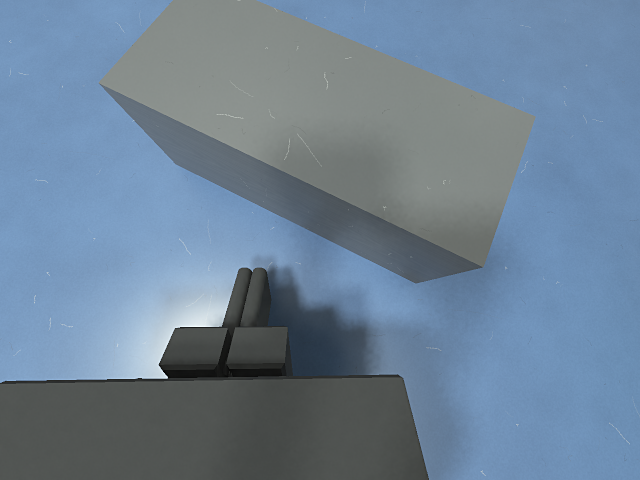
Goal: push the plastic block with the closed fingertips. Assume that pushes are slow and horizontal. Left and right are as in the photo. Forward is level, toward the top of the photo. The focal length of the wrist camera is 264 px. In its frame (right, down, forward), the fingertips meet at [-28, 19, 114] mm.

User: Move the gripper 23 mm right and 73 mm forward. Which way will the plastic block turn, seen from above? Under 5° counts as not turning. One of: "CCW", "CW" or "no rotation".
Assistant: CW
